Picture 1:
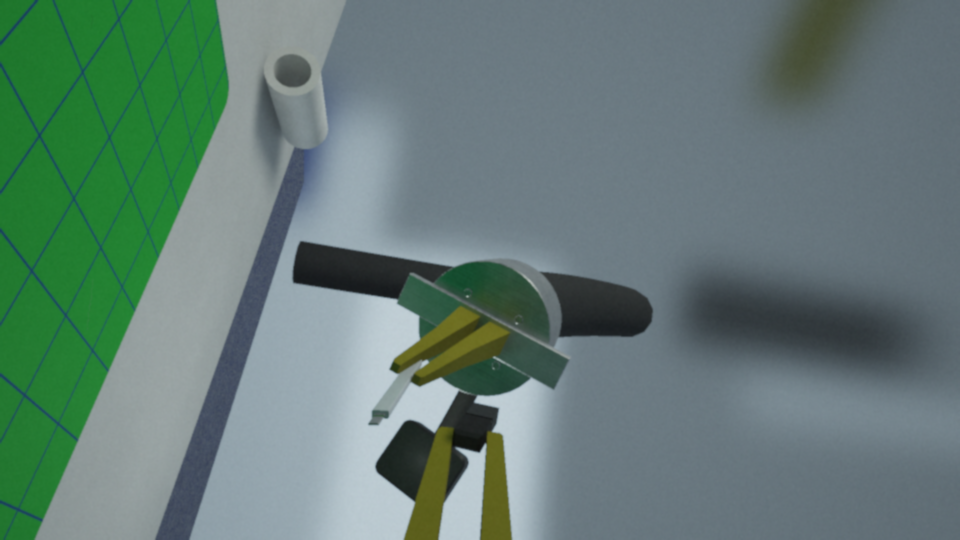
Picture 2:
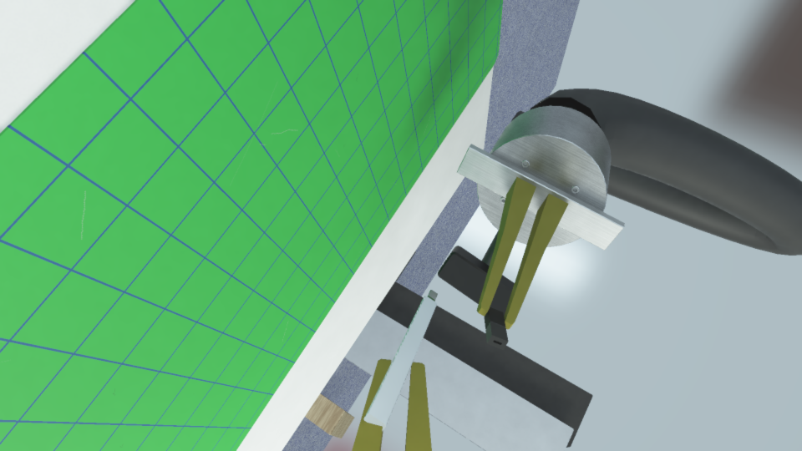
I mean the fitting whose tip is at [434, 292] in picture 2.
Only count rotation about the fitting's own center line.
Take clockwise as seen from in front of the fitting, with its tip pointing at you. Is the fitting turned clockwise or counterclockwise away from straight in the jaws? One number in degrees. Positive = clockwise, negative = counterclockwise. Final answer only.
-26
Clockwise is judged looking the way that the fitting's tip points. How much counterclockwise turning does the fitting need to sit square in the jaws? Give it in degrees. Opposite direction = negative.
26
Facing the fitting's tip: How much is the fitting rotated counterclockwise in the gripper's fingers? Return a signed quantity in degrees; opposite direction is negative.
26
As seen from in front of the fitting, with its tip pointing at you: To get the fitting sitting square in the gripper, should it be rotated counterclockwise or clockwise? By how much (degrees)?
26° clockwise
